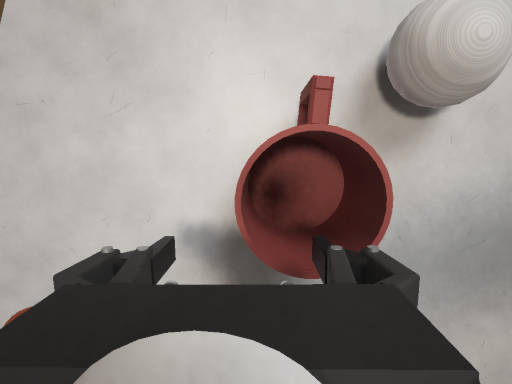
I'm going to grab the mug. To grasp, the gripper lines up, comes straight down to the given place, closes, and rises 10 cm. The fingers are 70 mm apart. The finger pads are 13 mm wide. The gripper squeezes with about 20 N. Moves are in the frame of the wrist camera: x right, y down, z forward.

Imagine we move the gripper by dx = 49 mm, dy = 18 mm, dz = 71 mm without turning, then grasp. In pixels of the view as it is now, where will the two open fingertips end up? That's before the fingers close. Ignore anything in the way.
(266, 253) and (359, 253)

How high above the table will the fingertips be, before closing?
36 mm

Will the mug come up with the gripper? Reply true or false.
false
